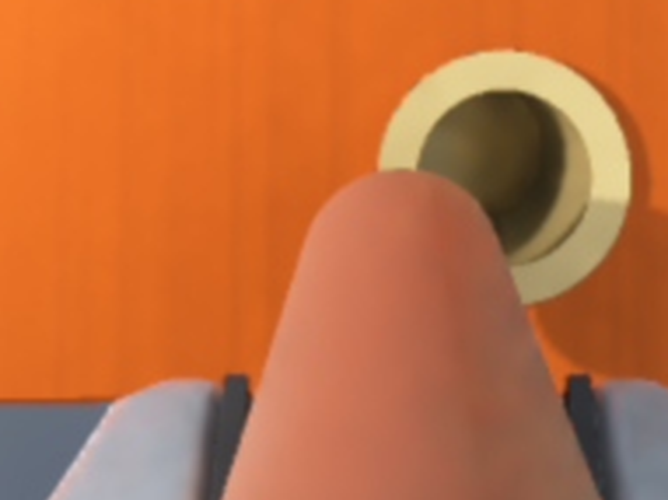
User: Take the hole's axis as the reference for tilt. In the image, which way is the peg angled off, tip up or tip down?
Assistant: Tip up
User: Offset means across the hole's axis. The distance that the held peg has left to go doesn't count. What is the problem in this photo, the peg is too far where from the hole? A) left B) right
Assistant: A
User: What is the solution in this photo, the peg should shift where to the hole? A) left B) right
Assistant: B
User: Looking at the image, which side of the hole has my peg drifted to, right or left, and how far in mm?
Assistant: Left, 6.3 mm
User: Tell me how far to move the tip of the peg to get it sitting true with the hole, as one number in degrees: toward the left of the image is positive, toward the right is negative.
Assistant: 2°
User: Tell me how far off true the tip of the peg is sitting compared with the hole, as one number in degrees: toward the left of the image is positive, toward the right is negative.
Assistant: -2°
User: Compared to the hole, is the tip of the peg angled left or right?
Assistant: Right.
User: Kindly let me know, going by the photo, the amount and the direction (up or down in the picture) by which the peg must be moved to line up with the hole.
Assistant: Up, 3.3 mm
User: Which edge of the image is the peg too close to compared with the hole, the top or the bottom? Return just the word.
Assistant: bottom
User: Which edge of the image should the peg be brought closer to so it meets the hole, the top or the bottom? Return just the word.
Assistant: top
